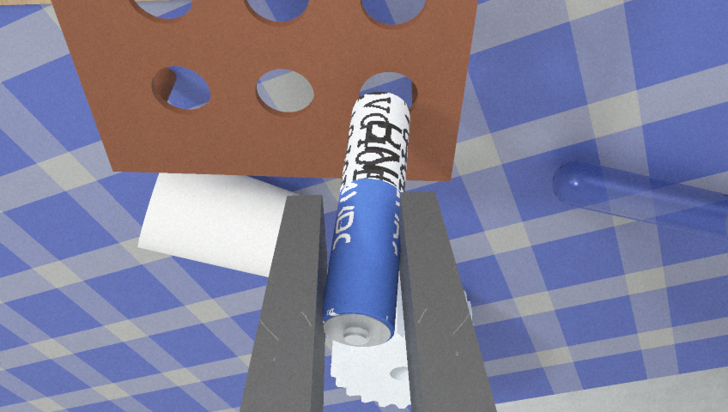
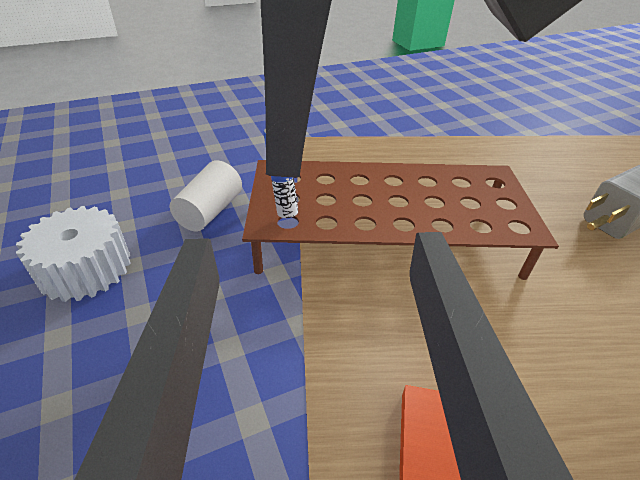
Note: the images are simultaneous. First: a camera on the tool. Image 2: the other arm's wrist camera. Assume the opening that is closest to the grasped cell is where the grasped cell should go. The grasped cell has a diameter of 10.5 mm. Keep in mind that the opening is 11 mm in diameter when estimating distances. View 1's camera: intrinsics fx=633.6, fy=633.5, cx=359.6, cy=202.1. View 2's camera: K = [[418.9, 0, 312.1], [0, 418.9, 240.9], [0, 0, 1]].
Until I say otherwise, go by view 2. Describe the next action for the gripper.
Tilt the grasped cell's rear end 6 degrees right and 4 degrees to the near side, pivoting on its tip. Move the grasped cell 1.3 mm to the near side. Then push it straight in.
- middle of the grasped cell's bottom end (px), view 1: (381, 112)
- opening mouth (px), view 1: (388, 97)
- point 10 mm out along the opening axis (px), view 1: (388, 130)
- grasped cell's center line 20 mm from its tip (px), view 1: (371, 197)
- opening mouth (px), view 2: (287, 221)
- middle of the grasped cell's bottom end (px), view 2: (287, 212)
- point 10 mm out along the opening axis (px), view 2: (287, 205)
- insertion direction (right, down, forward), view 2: [-0.02, 0.74, 0.67]
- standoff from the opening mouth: 4.7 mm
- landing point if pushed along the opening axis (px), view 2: (288, 219)
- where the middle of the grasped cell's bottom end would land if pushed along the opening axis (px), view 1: (381, 96)

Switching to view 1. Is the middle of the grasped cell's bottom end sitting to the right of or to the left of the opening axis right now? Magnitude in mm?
1.3 mm left

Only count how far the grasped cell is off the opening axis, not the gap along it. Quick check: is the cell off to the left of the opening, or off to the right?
It's off to the left.

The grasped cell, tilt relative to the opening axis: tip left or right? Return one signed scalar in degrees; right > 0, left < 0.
4
